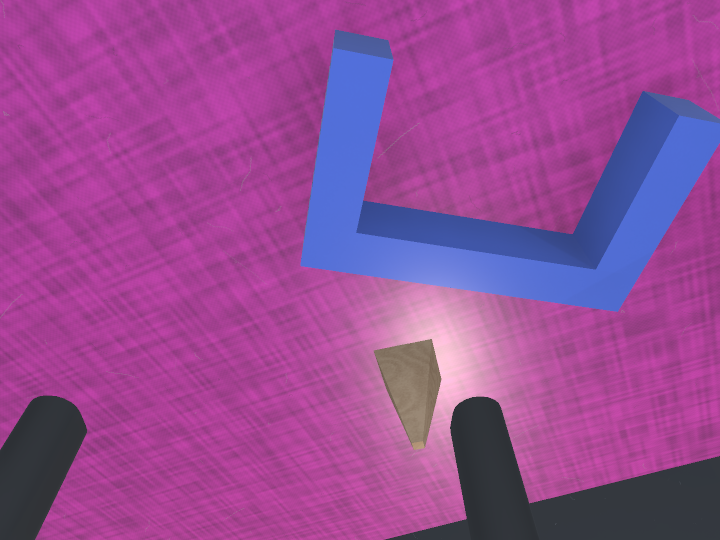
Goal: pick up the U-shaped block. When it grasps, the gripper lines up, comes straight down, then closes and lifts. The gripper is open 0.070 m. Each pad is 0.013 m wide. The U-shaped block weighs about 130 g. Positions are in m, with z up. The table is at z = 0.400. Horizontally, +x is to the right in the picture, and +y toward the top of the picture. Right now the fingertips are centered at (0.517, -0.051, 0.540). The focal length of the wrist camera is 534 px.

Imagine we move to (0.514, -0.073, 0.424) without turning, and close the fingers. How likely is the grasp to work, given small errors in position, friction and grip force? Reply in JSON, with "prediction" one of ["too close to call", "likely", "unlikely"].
{"prediction": "too close to call"}

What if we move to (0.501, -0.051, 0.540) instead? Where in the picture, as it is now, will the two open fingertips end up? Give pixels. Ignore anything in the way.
(1, 420) and (371, 420)

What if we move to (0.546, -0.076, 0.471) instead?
(286, 297) and (501, 298)

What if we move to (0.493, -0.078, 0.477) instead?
(112, 315) and (336, 316)

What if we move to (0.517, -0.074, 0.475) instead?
(189, 302) and (412, 304)
